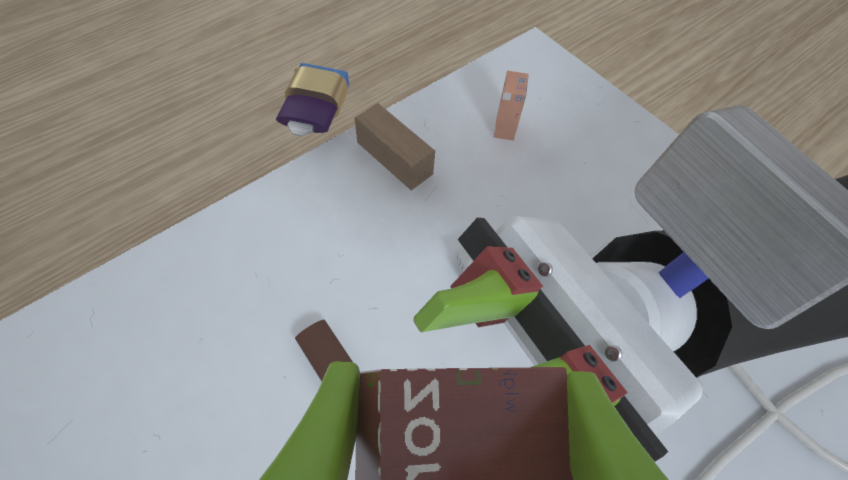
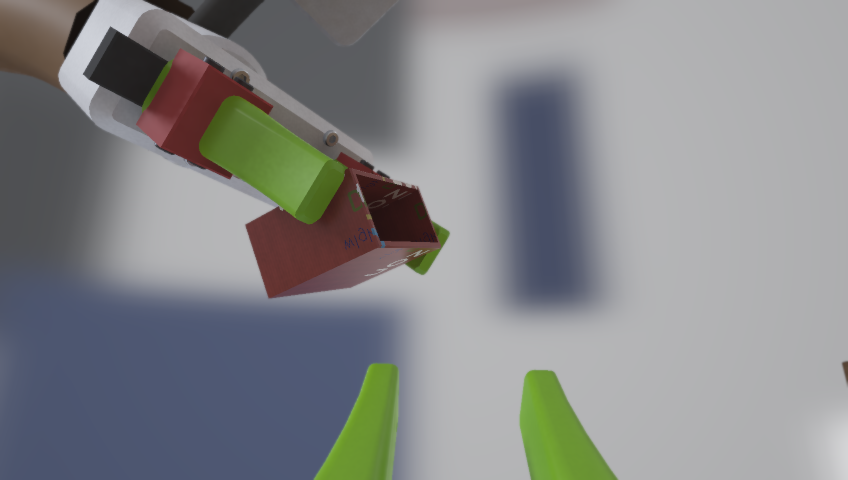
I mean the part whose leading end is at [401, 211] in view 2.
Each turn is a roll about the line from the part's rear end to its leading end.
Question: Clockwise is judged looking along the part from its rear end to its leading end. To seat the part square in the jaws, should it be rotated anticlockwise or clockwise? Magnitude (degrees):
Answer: 19 degrees anticlockwise
